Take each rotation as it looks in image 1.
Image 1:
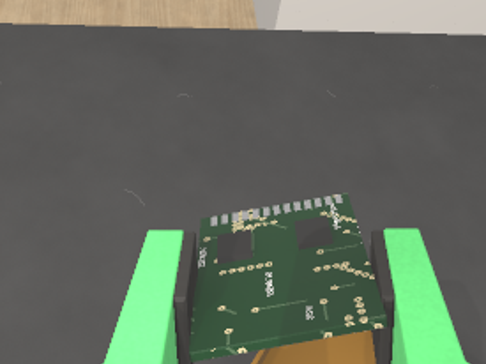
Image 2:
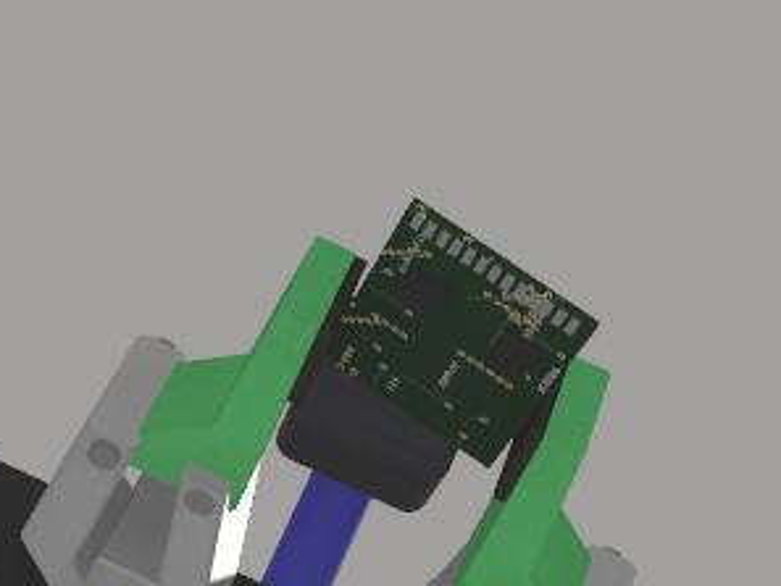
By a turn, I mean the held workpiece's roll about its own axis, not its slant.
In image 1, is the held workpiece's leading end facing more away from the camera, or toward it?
away
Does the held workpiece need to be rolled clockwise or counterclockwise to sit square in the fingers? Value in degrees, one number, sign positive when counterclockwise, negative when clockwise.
-9
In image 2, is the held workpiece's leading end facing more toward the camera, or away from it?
toward
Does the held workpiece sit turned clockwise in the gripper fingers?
no
